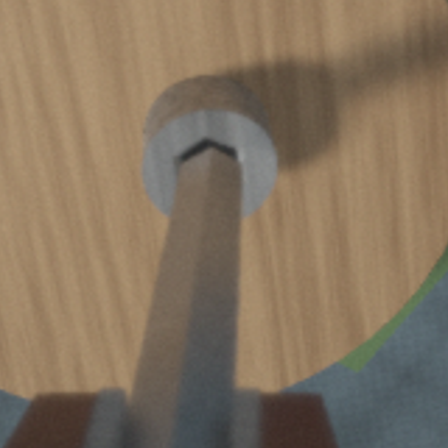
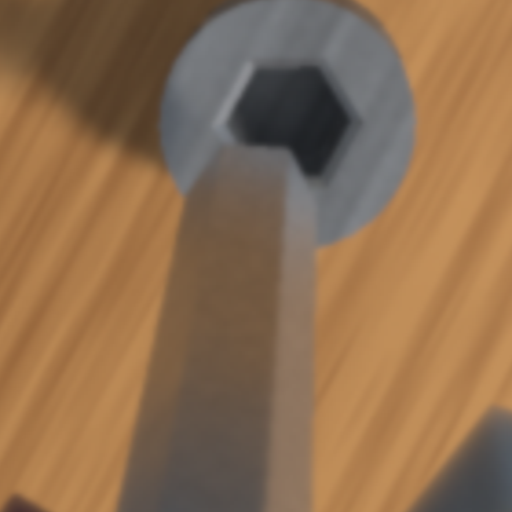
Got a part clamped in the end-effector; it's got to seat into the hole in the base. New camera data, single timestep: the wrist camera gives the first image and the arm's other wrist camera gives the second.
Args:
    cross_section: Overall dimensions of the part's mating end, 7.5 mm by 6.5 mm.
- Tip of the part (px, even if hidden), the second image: (251, 197)
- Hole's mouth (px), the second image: (288, 123)
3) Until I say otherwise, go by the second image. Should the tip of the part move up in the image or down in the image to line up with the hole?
Up
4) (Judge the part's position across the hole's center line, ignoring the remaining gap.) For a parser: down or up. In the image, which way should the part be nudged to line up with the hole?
up
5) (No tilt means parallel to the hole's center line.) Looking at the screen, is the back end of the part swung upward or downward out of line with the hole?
downward
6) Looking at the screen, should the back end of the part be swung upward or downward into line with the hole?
upward
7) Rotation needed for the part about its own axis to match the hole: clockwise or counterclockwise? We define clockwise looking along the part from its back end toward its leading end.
Counterclockwise
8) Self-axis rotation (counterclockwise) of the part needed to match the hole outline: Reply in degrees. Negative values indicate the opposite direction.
6.4
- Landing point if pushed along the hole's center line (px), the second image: (256, 169)
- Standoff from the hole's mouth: 7.2 mm
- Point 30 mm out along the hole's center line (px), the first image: (227, 366)
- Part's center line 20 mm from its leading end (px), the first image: (200, 278)
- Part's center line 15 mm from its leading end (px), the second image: (236, 326)
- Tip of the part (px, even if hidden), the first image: (212, 178)
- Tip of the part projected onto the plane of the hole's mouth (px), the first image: (209, 144)
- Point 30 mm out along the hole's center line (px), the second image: (272, 257)
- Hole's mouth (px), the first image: (210, 170)
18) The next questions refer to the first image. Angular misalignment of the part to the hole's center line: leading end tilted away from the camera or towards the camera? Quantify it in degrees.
8.8 degrees away
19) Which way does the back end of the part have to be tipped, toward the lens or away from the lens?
Away from the lens
